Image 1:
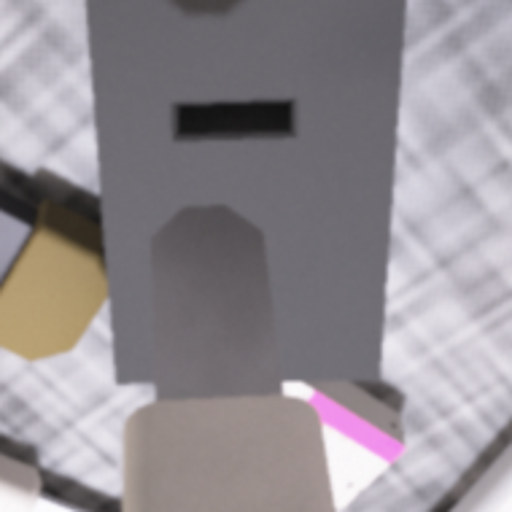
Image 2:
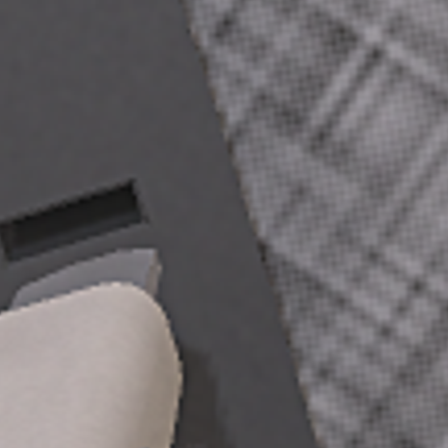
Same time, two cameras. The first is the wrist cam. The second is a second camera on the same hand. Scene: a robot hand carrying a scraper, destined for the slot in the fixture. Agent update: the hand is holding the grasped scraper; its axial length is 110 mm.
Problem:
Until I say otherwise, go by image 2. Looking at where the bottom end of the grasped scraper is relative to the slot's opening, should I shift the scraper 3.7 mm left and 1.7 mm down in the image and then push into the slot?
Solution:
Not yet. Swing the scraper's back end 4 degrees right, pivoting on its tip. Then make that move, and slide it straight in.
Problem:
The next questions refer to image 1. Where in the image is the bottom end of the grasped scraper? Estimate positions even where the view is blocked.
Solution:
(204, 209)
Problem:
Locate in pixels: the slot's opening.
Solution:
(234, 119)
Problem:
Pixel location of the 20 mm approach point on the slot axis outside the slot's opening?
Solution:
(234, 182)
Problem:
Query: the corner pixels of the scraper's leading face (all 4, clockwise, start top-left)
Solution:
(184, 206), (224, 204), (224, 211), (184, 214)
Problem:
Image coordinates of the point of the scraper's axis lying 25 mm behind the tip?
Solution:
(212, 316)
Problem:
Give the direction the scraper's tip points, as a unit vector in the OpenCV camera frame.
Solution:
[0.01, -0.67, 0.74]
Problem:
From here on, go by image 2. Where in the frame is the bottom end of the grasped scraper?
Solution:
(97, 263)
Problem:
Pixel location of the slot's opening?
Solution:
(69, 225)
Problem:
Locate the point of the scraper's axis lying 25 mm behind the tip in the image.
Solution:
(75, 314)
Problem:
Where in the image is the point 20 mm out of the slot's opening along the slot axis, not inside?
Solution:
(64, 262)
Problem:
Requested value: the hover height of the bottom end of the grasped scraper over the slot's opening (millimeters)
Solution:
26.8
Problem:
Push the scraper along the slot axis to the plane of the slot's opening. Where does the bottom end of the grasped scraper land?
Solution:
(100, 212)
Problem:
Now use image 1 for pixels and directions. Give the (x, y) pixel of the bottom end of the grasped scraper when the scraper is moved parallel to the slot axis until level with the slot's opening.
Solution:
(207, 122)
